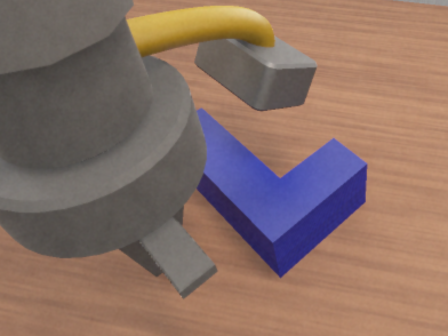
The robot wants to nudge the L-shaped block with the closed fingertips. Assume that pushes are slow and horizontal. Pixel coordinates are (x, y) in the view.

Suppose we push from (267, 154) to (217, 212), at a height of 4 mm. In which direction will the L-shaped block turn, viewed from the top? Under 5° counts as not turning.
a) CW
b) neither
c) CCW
c
